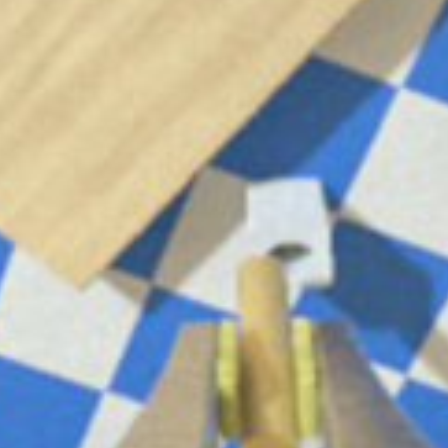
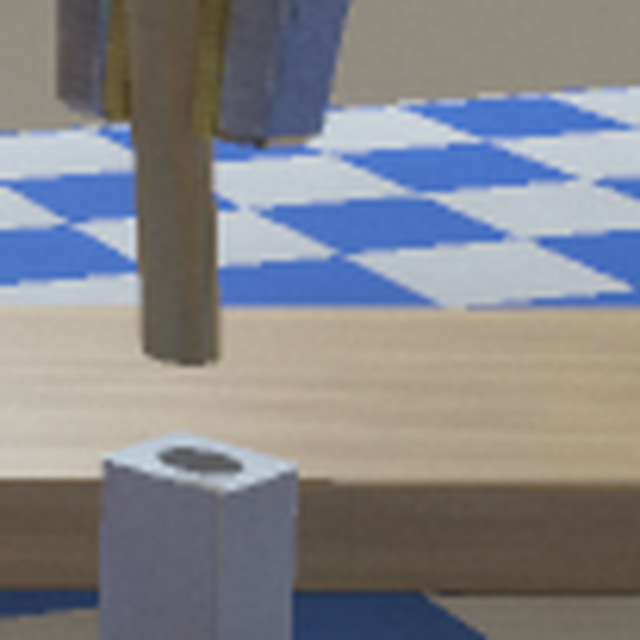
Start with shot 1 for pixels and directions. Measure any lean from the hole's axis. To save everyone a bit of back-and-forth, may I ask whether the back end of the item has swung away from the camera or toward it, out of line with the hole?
Away
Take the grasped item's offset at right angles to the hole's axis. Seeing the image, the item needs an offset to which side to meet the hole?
The right
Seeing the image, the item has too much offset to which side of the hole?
The left
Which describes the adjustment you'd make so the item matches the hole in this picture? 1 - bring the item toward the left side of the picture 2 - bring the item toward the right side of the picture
2
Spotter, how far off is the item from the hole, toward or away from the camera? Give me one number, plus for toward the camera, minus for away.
+3 mm
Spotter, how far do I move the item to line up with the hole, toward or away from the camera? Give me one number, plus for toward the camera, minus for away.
-3 mm
